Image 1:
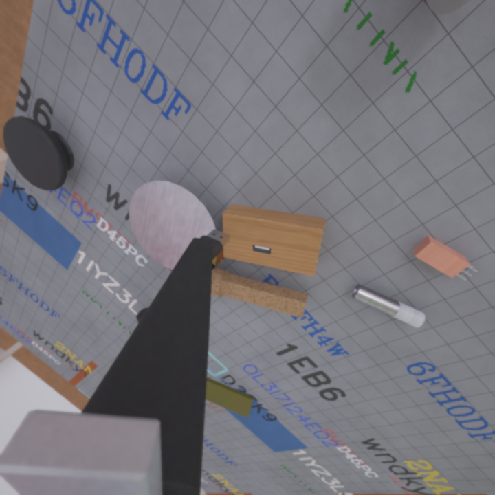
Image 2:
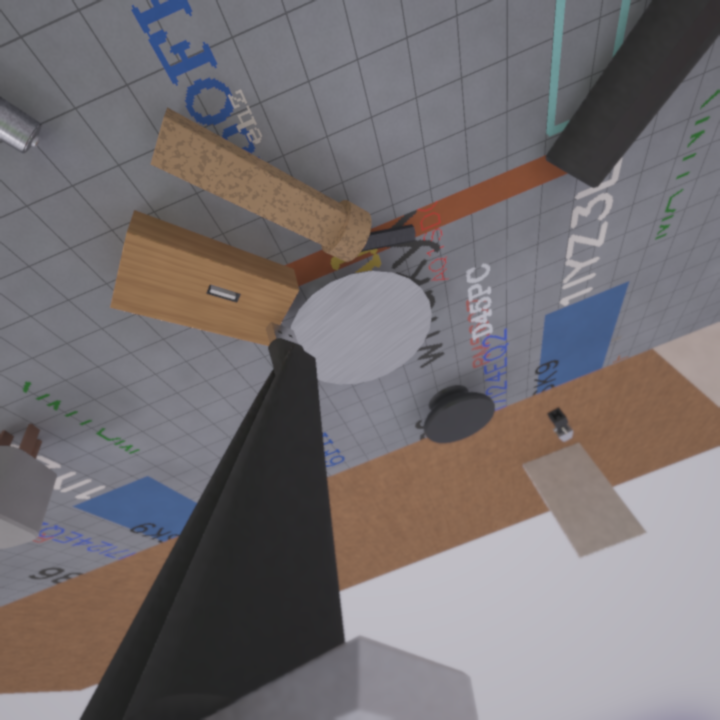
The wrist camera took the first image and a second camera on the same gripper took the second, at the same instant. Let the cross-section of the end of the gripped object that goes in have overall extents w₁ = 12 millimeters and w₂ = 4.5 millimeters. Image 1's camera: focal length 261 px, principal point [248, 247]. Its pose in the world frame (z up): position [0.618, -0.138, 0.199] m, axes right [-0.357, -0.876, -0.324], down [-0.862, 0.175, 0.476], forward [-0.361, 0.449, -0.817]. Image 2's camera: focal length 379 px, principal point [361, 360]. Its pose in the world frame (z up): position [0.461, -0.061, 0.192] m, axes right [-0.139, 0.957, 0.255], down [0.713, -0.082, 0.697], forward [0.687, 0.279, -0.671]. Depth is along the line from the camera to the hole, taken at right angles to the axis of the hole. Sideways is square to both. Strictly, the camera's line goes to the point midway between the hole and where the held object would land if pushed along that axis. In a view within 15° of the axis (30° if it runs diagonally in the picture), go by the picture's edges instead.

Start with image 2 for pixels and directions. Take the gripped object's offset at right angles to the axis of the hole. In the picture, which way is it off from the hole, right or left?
right
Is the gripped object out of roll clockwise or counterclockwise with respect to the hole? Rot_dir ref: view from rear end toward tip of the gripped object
Clockwise
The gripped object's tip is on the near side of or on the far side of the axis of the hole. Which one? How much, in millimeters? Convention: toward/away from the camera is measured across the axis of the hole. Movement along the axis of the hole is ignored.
17.7 mm to the far side
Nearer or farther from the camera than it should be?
farther
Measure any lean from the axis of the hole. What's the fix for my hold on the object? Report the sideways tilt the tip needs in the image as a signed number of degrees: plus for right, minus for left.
6°
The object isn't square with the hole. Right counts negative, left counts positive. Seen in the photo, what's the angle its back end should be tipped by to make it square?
6°
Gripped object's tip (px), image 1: [221, 234]
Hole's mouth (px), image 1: [261, 249]
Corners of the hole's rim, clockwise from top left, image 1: [252, 244], [271, 248], [270, 254], [252, 250]
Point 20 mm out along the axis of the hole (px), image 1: [251, 265]
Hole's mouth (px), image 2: [223, 293]
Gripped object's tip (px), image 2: [279, 329]
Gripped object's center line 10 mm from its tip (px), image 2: [284, 344]
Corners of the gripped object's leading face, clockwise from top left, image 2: [270, 321], [293, 329], [288, 336], [265, 328]
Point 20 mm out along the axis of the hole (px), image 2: [224, 325]
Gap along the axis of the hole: 3.2 mm
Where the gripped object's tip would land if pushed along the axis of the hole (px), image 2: [278, 324]
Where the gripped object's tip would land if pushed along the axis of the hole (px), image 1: [223, 232]
